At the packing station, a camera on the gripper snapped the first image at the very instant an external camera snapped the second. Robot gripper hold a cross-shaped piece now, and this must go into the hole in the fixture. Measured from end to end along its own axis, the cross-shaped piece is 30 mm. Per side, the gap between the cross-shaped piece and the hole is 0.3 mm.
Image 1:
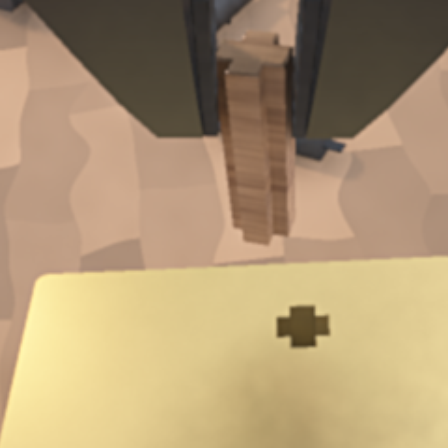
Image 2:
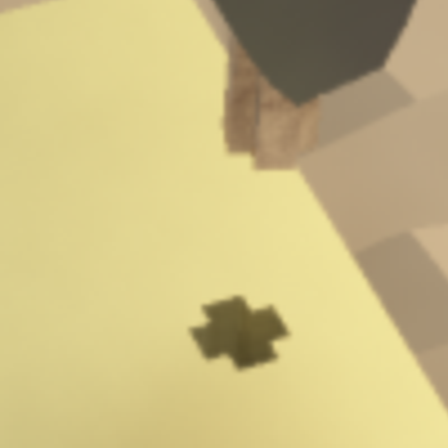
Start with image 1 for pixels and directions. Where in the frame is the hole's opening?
[303, 326]
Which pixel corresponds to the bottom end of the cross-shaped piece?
[264, 224]
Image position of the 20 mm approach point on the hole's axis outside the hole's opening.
[303, 253]
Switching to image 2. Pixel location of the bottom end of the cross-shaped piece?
[268, 140]
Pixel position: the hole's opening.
[239, 332]
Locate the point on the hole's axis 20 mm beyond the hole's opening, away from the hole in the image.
[251, 206]
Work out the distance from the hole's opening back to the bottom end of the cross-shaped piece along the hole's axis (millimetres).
22.4
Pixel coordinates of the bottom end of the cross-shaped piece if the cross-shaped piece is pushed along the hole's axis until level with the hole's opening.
[255, 281]
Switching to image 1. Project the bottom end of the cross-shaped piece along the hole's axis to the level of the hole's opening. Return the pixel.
[270, 308]
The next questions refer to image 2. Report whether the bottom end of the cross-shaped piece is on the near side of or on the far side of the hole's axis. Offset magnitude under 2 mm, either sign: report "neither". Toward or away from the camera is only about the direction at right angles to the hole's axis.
Far side
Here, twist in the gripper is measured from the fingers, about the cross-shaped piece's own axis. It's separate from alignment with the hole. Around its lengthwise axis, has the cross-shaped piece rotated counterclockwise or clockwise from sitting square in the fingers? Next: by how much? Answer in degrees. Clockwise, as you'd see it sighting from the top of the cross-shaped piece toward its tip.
16° clockwise
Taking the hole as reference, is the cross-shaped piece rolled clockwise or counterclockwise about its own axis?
Clockwise
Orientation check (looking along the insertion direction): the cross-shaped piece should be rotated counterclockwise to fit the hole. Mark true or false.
True
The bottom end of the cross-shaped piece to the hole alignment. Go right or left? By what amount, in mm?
1.2 mm left
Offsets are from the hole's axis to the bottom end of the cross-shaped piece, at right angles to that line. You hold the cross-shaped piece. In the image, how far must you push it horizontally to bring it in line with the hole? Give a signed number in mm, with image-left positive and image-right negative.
+1.2 mm
